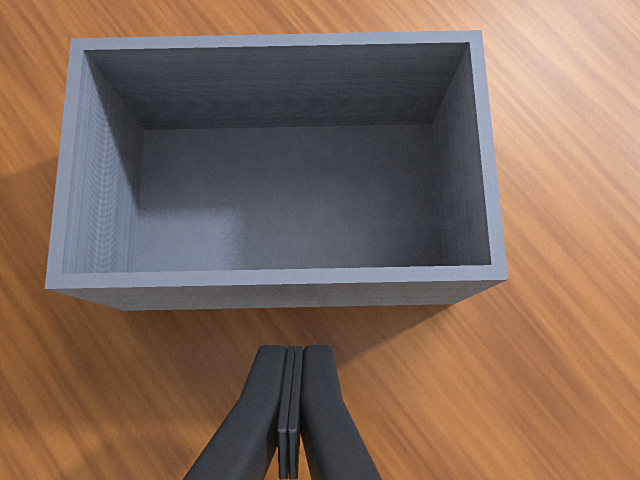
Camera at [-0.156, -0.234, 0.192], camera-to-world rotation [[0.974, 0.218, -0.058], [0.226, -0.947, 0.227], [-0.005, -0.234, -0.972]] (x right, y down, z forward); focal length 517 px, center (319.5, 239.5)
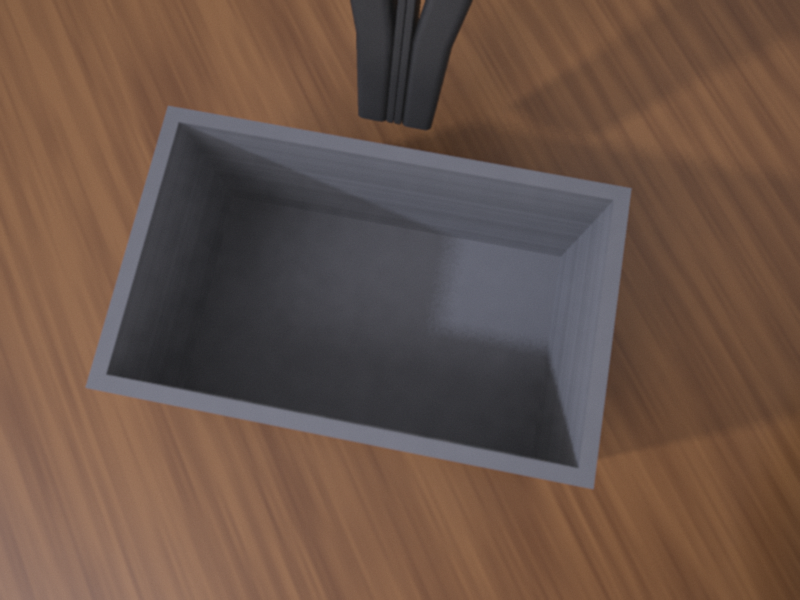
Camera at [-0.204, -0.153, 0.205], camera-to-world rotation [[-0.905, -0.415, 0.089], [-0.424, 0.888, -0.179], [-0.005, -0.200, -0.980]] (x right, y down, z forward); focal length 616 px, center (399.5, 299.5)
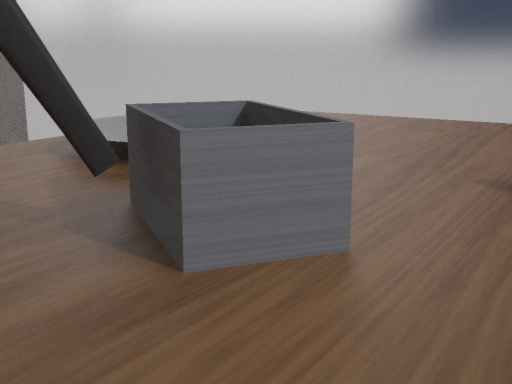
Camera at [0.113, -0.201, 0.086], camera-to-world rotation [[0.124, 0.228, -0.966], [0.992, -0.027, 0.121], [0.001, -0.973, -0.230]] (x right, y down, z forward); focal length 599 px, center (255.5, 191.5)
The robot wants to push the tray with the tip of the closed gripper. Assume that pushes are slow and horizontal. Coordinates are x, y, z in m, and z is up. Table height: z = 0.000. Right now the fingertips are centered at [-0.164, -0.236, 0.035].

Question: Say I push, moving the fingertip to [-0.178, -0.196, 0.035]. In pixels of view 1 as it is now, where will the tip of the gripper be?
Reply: [283, 226]

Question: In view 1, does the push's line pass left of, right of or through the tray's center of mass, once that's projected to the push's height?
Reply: Through it

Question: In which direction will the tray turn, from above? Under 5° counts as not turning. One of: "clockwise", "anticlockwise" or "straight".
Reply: straight
